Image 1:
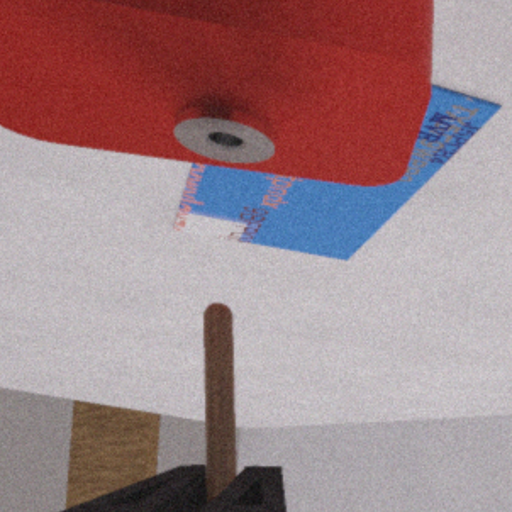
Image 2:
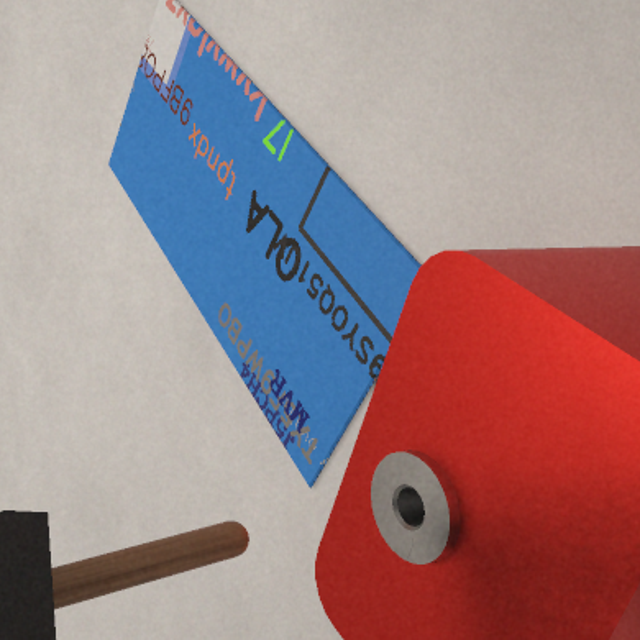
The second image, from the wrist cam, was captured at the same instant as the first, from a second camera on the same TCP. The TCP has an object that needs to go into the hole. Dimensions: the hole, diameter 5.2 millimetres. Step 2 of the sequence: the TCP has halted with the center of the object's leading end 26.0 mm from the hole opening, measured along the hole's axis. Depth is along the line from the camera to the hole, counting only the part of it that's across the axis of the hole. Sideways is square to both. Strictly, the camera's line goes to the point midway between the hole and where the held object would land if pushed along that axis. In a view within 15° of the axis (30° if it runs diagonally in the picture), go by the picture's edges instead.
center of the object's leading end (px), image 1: [218, 303]
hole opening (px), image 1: [225, 141]
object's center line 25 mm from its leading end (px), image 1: [221, 461]
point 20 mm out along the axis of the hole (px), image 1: [218, 263]
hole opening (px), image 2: [408, 507]
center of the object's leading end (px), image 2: [246, 534]
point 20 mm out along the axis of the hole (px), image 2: [289, 531]
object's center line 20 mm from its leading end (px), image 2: [99, 575]
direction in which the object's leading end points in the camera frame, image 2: [0.88, -0.09, 0.46]
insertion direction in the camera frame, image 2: [0.88, -0.01, 0.48]
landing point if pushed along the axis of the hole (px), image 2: [403, 504]
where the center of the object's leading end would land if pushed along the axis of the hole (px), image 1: [227, 144]

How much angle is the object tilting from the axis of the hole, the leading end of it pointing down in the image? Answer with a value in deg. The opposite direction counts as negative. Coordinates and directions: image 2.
-4

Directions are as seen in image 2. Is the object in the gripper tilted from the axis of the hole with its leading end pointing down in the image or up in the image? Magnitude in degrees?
up, 4°

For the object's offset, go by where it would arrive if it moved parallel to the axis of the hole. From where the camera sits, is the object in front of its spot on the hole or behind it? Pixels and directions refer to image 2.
behind

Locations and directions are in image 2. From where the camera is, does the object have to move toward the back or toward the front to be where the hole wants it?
front

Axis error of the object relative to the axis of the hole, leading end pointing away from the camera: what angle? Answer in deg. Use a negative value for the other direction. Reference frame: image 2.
-2

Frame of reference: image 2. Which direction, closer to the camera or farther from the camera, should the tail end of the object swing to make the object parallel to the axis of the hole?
closer
